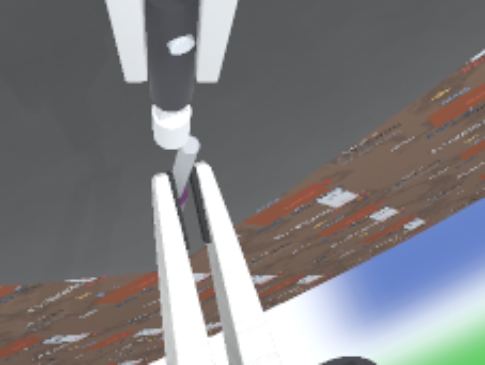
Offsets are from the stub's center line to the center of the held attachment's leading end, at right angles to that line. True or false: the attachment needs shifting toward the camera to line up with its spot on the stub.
True
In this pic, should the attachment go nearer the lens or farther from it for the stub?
Nearer
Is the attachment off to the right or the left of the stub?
It's off to the left.
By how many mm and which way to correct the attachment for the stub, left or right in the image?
7 mm right
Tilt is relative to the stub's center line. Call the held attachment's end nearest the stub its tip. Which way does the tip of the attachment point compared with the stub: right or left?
Right
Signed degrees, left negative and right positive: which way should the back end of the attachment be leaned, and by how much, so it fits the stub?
+5°
